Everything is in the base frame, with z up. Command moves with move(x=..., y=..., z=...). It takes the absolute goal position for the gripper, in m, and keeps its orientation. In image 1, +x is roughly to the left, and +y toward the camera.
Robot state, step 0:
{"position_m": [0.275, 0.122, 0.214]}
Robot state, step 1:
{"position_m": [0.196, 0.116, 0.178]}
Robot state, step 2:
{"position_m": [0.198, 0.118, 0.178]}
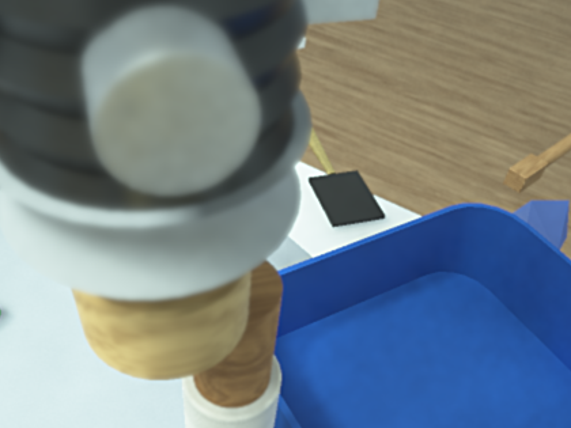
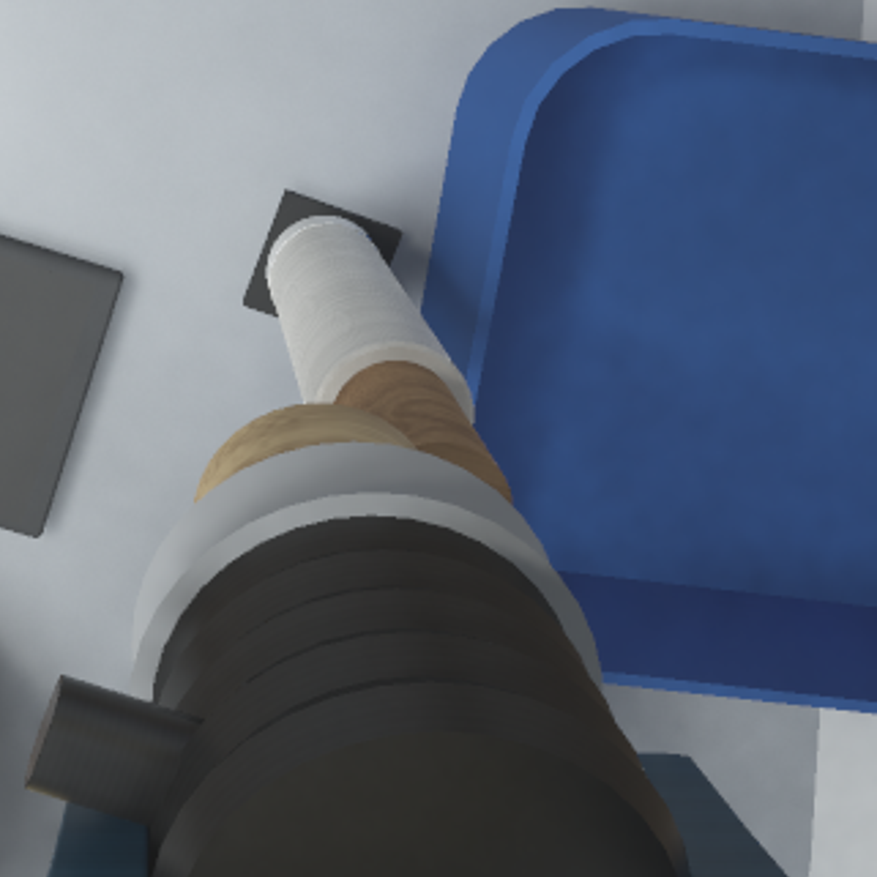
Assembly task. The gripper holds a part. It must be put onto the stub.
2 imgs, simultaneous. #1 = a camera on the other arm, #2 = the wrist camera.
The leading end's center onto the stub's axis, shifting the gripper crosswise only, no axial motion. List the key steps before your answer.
Now at [0.198, 0.118, 0.178]
Move by [-0.013, -0.007, 0.000]
x: 0.198 - 0.013 = 0.185
y: 0.118 - 0.007 = 0.111
z: 0.178 + 0.000 = 0.178
=> move(x=0.185, y=0.111, z=0.178)

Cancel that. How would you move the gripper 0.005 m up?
move(x=0.198, y=0.118, z=0.183)
